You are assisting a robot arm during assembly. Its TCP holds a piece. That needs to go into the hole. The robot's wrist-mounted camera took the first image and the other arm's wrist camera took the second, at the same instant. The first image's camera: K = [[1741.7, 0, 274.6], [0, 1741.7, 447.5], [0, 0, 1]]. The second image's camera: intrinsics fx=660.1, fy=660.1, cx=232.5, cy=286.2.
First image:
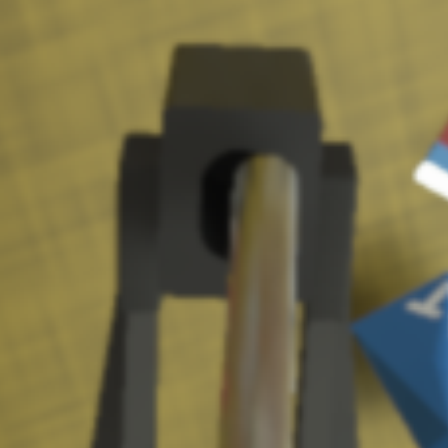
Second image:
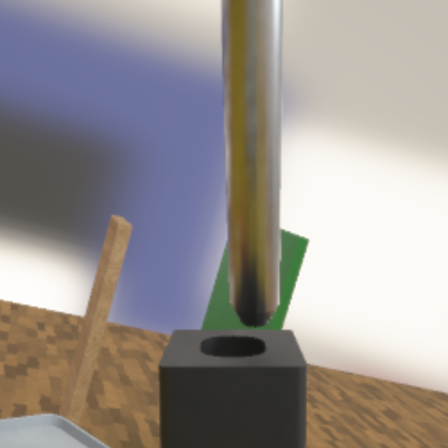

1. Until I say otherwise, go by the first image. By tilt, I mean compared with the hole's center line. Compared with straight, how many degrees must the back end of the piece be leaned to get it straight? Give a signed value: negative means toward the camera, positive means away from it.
-21°
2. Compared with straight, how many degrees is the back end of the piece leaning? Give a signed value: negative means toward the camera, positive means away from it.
+21°
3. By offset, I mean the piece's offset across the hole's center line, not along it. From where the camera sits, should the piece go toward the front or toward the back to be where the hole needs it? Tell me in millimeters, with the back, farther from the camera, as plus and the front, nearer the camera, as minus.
+4.8 mm
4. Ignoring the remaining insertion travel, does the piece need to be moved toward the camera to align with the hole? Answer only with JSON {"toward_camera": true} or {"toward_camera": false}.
{"toward_camera": false}
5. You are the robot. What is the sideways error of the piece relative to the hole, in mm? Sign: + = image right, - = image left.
+3.7 mm
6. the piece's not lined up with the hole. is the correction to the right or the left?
to the left
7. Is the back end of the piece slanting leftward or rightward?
It slants leftward.
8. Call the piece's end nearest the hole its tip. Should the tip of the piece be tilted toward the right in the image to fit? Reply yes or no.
no
